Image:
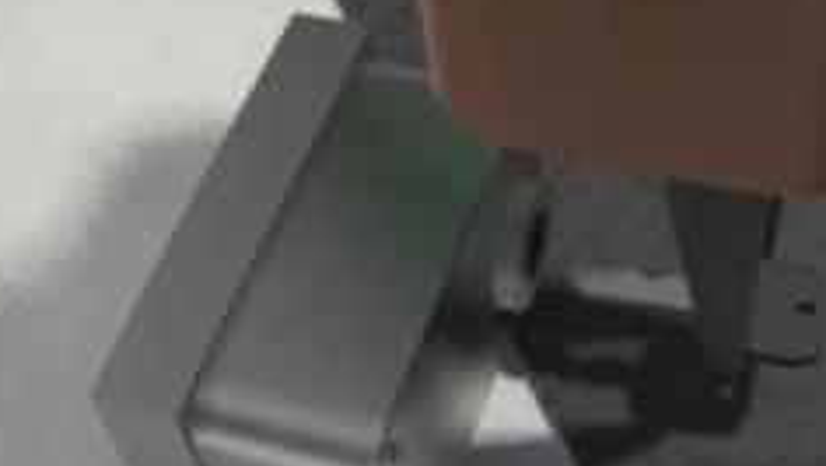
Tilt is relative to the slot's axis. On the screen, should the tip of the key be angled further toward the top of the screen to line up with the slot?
Yes
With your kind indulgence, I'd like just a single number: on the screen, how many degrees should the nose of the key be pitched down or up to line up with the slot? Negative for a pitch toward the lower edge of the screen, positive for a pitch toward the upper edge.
+2°
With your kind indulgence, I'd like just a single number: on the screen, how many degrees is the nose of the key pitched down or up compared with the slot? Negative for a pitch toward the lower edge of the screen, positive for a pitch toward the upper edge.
-2°
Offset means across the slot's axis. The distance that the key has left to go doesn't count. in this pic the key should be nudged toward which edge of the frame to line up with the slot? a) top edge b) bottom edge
a
